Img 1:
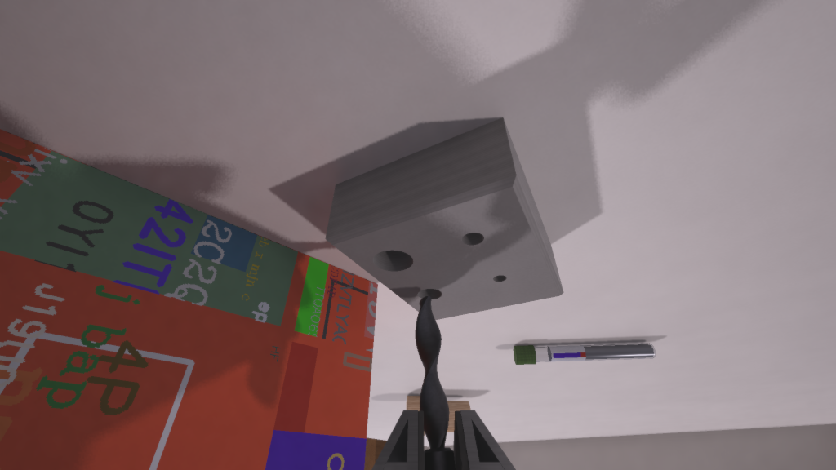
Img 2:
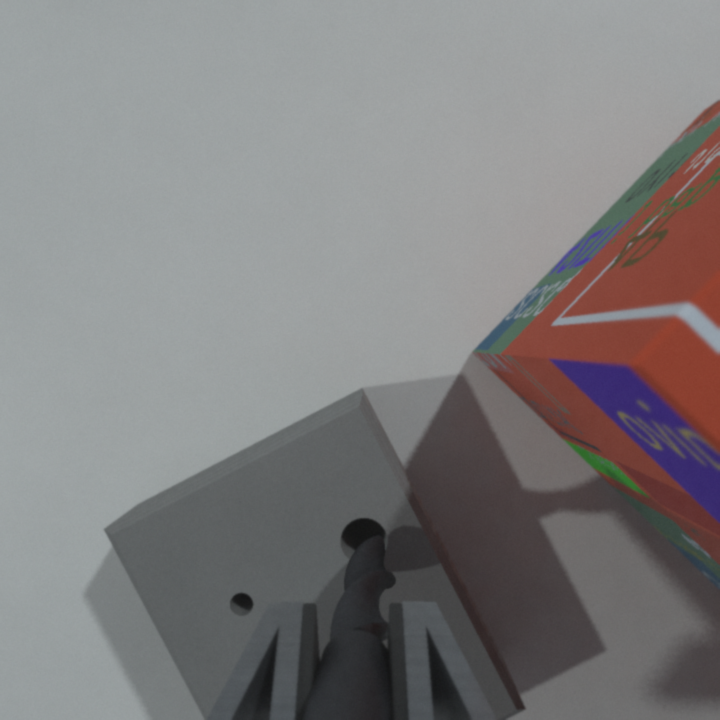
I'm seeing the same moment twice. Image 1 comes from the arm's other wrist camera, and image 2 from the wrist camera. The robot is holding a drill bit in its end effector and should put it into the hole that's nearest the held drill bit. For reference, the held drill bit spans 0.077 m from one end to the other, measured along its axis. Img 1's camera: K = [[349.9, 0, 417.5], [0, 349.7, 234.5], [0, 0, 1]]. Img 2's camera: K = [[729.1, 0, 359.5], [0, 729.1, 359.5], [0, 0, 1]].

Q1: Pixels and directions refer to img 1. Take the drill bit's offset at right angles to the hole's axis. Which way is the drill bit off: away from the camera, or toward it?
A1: toward
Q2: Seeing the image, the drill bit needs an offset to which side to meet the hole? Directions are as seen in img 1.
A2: The right
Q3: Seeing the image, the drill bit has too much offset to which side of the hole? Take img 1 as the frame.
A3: The left
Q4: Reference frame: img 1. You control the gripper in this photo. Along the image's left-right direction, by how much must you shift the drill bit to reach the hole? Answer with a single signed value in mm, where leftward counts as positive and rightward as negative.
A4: -2 mm
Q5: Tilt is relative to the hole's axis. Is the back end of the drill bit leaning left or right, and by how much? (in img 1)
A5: Right, 4°
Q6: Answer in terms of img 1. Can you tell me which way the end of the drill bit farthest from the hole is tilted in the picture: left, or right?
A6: Right
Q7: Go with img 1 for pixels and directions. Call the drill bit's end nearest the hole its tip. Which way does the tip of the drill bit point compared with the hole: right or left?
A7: Left
